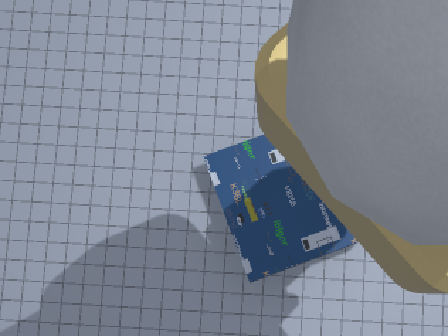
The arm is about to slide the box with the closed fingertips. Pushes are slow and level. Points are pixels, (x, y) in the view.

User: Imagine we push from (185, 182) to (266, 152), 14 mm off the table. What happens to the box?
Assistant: It slides, and turns clockwise by about 35° (seen from above).
